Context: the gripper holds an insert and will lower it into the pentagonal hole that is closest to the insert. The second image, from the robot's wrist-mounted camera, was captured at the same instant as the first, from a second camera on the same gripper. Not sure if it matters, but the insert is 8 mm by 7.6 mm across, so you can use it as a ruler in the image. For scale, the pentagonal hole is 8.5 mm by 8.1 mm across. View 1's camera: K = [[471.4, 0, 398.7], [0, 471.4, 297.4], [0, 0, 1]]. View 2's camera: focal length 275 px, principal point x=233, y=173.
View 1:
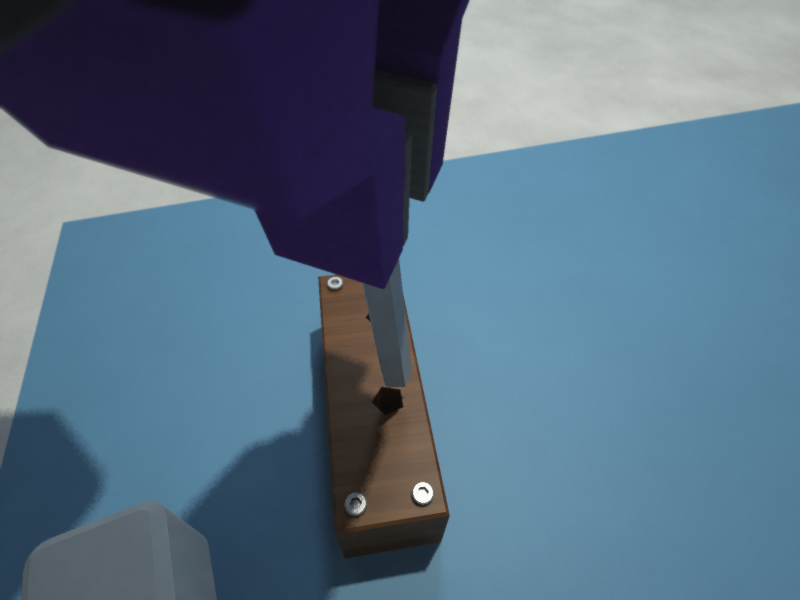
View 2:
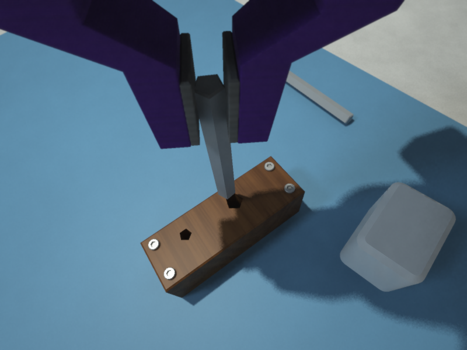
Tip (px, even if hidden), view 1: x=396, y=375
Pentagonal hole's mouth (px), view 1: x=388, y=399
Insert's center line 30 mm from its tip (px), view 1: x=384, y=307
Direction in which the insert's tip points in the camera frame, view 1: [0.08, 0.61, 0.79]
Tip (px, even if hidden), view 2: x=226, y=191
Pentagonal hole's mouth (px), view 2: x=234, y=201
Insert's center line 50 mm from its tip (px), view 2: x=216, y=131
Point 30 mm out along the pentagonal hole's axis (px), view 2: x=227, y=172
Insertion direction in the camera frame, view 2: [0.10, 0.48, 0.87]
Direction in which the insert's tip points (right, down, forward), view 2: [0.04, 0.43, 0.90]
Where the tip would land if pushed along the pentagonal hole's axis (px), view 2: x=228, y=199
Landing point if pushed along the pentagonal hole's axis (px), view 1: x=396, y=393
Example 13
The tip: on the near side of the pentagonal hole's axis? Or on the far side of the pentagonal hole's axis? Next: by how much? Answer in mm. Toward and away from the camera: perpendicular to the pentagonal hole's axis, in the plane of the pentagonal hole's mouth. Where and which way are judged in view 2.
Far side, 1.6 mm
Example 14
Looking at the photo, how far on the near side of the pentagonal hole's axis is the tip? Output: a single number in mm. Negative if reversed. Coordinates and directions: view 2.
-1.6
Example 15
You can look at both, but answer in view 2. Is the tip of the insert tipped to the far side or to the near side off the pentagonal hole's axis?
Far side
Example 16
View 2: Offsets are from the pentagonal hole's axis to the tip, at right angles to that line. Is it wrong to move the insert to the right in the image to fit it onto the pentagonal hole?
No
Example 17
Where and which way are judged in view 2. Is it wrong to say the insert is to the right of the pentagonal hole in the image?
Yes
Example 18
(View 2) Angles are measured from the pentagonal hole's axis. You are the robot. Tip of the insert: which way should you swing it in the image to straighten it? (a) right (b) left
a
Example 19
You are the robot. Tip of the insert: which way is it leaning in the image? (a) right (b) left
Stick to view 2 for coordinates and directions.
b
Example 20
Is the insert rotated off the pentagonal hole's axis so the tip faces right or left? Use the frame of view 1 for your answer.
Right
